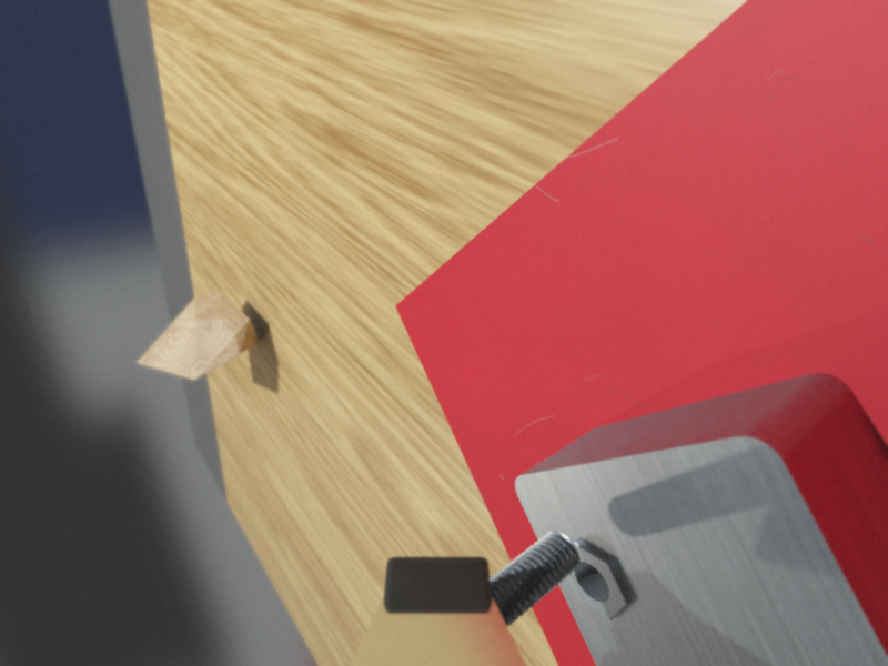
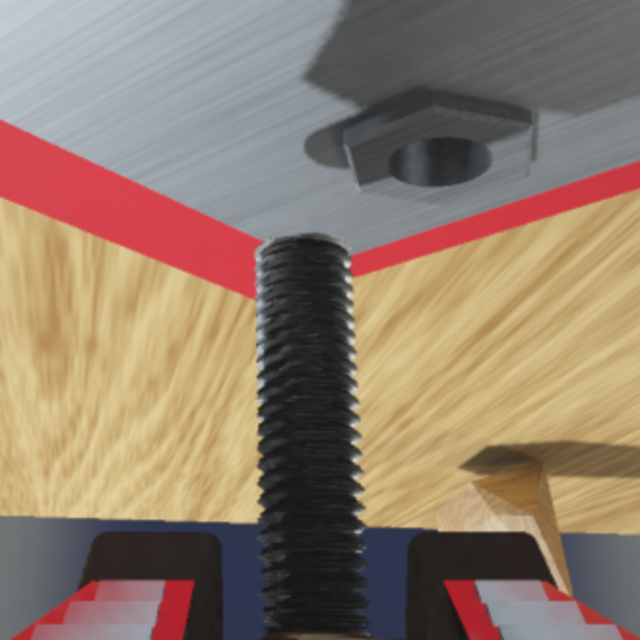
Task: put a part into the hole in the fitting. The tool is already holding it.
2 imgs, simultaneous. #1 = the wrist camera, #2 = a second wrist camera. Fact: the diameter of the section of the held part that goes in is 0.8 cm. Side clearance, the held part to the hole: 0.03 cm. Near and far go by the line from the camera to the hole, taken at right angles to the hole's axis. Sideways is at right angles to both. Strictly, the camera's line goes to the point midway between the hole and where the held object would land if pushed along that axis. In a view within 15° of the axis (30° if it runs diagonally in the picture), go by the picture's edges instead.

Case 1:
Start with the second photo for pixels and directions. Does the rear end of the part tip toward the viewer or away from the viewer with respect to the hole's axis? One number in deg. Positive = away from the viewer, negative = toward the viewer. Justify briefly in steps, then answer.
If it were straight, the part would be seen about 66° from end-on
It's seen about 66° from end-on
Its rear end leans 66 - 66 = 0°
So: 0
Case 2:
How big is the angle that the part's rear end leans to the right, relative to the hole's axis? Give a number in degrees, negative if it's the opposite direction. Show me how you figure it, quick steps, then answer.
Tip at [303, 249]
20 mm back along its center line: [311, 504]
If it were straight, that would be at [306, 504]
The difference has a component of 4.5 px to the right
At about 13.84 px/mm, that's 4.5 / 13.84 = 0.3 mm
Its rear end leans asin(0.3 / 20) = 1° that way, so its tip points to the left
So: 1
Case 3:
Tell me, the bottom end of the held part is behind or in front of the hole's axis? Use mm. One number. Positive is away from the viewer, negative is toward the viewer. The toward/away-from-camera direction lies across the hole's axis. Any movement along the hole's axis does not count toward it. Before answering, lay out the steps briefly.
The second photo: tip at [303, 249], hole at [439, 163]
The first photo: tip at [564, 548], hole at [591, 581]
Let g be the gap along the axis, d the offset away from the second photo's camera, and s the offset to the right in the second photo
s ≈ -11.3 mm
In the second photo it looks 6.0 mm out along the axis: 0.88 g + 0.47 d + 0.03 s = 6.0
In the first photo it looks -7.1 mm across the axis (down is positive): -0.88 d + 0.47 s = -7.1
Solving: g = 6.1 mm, d = 2.0 mm
So: 2.0
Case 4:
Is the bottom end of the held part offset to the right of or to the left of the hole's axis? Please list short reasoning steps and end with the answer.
Tip at [303, 249], hole at [439, 163]
Gap along the axis ≈ 6.2 mm
Pushed straight in, it lands at [302, 181]
Its miss has a component of 138.3 px to the left
Scale that way ≈ 12.25 px/mm
Offset = 138.3 / 12.25 = 11.3 mm
So: Left
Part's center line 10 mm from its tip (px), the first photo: [528, 577]
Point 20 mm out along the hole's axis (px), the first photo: [523, 642]
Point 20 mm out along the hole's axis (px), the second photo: [459, 407]
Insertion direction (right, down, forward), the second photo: [0.00, -0.89, 0.45]
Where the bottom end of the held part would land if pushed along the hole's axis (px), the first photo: [585, 532]
